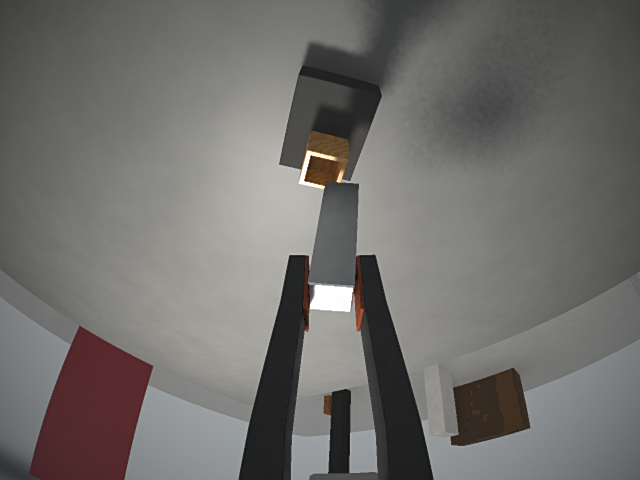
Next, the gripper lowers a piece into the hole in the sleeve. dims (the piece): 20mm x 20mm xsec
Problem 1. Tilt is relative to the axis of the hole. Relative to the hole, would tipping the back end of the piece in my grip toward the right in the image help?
Yes

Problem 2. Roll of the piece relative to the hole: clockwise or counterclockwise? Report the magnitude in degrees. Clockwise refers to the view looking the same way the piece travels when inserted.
Counterclockwise, 14°

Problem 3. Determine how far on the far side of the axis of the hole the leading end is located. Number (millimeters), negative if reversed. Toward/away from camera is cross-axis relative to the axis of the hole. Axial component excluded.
3.3

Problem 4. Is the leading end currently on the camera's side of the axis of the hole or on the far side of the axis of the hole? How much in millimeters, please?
Far side, 3.3 mm

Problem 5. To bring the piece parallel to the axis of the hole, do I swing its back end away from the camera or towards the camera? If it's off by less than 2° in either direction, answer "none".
none

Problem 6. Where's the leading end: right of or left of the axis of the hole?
Right

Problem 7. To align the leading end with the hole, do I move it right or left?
Left

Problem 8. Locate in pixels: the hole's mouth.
x=322, y=172

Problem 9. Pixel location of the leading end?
x=341, y=195

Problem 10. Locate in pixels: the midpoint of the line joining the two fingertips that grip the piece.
x=332, y=269

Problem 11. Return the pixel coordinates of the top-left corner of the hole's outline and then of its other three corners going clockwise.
x=310, y=154, x=343, y=162, x=334, y=188, x=303, y=181

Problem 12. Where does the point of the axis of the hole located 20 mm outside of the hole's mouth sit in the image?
x=321, y=190

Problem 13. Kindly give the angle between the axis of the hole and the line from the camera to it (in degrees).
34°

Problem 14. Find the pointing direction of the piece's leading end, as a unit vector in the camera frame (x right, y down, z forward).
[0.10, -0.68, 0.72]

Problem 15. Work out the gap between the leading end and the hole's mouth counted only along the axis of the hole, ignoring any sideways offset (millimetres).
19.4 mm

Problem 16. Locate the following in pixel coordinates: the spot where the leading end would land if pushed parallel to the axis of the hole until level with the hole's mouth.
x=341, y=177

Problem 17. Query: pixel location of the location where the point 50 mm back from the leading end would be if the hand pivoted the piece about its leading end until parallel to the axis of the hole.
x=340, y=256
